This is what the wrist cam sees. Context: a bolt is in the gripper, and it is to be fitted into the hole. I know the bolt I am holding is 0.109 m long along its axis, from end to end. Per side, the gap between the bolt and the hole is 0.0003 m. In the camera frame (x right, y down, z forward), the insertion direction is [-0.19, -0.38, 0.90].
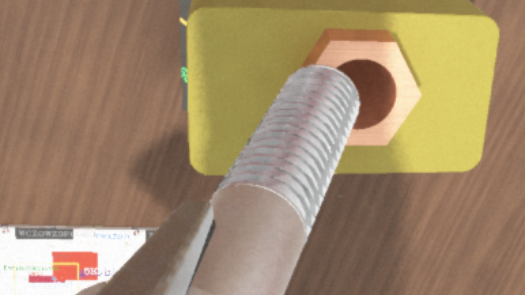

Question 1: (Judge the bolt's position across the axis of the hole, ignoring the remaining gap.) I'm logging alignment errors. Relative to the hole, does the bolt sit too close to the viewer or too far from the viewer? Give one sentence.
It sits too close to the viewer.
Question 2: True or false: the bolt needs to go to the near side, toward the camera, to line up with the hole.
False
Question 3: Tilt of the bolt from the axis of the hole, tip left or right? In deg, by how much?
Right, 21°
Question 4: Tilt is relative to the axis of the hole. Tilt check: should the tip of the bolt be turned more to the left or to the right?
left
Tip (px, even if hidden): (322, 98)
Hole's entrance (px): (359, 94)
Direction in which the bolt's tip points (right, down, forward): [0.15, -0.47, 0.87]
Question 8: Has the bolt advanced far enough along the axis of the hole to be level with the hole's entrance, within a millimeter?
No
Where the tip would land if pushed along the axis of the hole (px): (316, 79)
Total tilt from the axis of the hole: 21°
